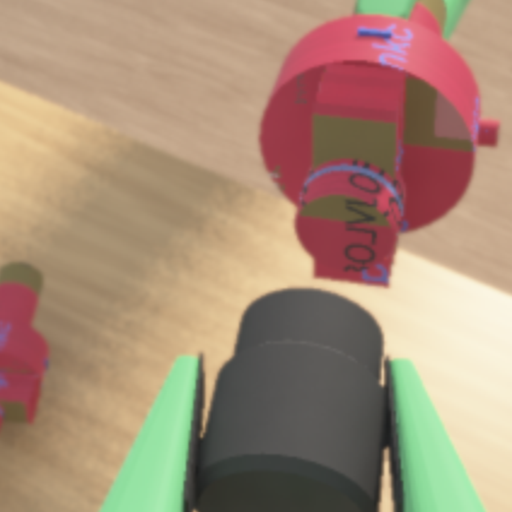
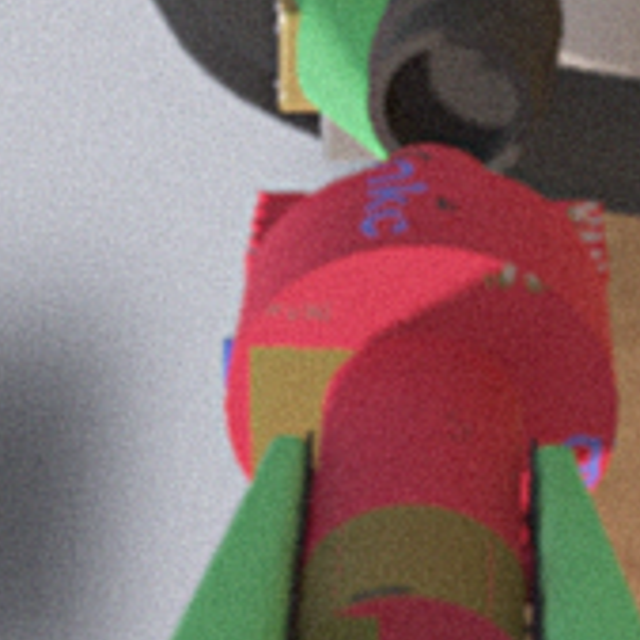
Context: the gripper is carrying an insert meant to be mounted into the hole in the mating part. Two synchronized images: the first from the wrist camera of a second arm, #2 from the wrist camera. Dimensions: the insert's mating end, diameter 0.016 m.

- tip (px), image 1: [343, 233]
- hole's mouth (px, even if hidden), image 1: [312, 333]
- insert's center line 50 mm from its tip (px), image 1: [388, 59]
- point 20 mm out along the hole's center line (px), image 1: [328, 228]
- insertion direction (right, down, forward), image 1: [-0.15, 0.61, -0.78]
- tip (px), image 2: [429, 206]
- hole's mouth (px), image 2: [450, 109]
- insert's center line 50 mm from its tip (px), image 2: [416, 521]
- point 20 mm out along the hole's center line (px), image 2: [427, 189]
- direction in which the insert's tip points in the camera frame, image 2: [0.02, -0.42, 0.91]
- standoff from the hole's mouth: 19.3 mm
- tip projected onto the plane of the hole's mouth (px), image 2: [451, 128]
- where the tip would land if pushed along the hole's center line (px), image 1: [328, 336]

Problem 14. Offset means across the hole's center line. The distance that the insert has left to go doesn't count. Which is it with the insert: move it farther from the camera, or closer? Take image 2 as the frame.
Move it closer to the camera, 2.3 mm.

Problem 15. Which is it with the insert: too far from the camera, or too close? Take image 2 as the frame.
Too far from the camera, 2.3 mm.

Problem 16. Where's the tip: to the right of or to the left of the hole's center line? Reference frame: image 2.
right

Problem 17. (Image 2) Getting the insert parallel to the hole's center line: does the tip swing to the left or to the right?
right

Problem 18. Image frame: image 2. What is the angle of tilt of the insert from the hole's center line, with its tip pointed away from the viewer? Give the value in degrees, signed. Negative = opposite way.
-2

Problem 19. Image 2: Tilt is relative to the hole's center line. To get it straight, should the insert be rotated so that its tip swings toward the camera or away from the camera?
Away from the camera
